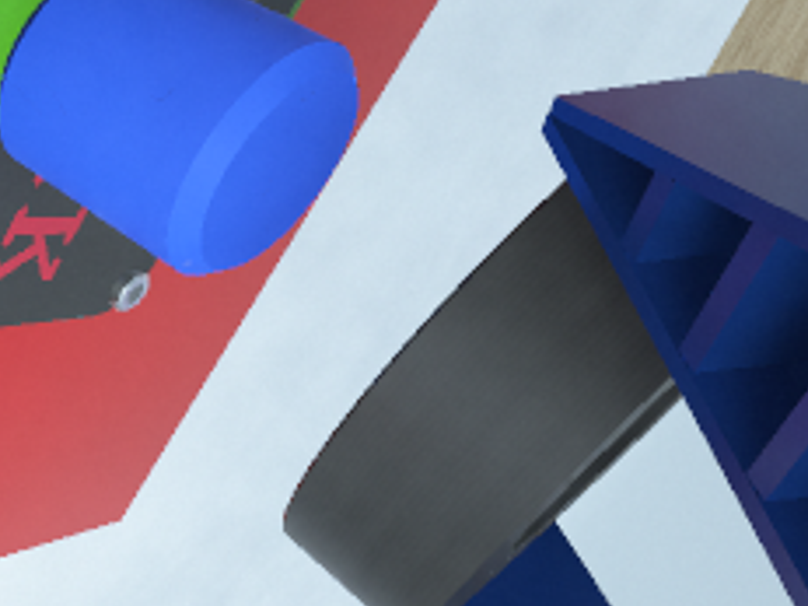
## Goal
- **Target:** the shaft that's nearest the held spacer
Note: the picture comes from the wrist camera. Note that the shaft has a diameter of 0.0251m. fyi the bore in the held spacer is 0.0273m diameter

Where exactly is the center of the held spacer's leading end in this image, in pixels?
[493, 323]

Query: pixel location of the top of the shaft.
[280, 174]

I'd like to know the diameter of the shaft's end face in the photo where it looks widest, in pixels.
237

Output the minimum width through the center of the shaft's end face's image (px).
90

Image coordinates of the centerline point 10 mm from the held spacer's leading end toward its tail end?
[614, 409]

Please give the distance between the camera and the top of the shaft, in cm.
12.7 cm

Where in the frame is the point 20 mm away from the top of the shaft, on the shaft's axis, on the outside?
[490, 297]

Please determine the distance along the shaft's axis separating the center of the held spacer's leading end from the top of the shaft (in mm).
21.4

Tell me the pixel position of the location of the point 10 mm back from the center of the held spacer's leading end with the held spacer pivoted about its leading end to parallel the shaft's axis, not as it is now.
[621, 400]

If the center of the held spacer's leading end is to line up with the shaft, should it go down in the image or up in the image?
Up

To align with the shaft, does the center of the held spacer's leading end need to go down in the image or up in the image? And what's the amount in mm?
1.7 mm up

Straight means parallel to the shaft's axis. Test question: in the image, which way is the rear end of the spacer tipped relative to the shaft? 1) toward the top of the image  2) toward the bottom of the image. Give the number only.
2

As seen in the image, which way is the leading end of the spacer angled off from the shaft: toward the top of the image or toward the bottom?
top

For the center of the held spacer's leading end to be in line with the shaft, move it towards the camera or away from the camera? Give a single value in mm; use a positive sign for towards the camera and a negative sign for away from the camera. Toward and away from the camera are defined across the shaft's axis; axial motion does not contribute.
-0.3

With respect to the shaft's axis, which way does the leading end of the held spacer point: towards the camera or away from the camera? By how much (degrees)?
5 degrees towards

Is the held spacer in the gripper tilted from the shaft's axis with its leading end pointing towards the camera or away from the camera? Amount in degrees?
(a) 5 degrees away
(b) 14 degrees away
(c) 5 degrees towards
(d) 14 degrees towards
c
